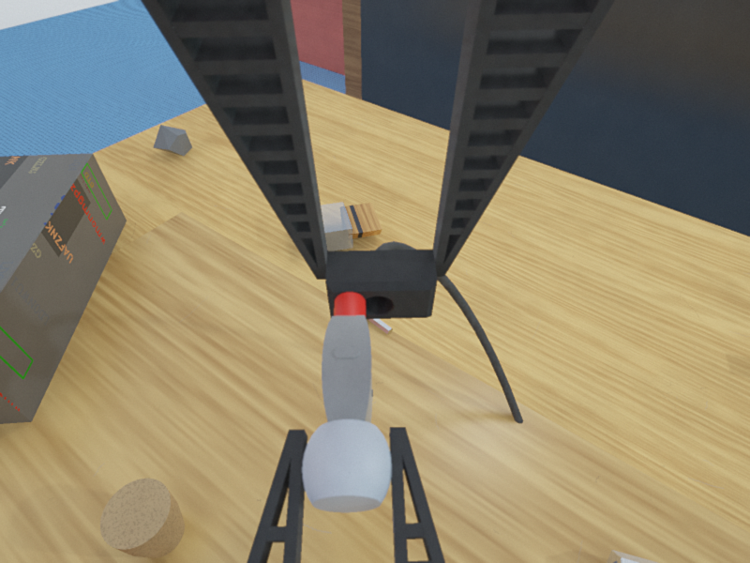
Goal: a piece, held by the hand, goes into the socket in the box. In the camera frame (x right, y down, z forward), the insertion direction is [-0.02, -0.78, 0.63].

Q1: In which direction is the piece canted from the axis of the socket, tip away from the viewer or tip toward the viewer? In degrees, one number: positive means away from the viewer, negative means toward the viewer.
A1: 0

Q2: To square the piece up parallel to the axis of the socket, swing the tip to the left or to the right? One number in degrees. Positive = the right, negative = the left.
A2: 0

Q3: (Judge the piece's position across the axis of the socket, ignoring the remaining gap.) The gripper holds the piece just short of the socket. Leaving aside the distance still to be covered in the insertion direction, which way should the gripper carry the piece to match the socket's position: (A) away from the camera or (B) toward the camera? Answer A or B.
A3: A

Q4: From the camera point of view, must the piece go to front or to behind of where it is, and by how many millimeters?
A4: To behind, 3 mm

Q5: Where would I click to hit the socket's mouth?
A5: [377, 306]

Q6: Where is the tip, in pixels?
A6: [350, 301]

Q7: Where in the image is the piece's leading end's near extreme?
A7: [349, 292]

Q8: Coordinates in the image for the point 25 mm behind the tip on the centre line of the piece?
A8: [348, 369]

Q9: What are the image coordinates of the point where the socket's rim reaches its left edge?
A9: [361, 306]

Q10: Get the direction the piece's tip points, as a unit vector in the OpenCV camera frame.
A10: [-0.02, -0.78, 0.63]

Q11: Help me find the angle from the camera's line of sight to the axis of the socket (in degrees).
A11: 54

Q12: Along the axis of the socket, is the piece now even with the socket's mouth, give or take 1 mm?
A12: yes

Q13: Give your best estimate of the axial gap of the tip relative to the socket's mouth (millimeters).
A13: 0

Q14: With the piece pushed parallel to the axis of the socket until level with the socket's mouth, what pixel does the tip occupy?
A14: [350, 300]

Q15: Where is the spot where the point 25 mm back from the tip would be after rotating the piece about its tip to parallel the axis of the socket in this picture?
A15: [348, 369]

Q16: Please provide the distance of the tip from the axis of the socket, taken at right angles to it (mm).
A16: 10
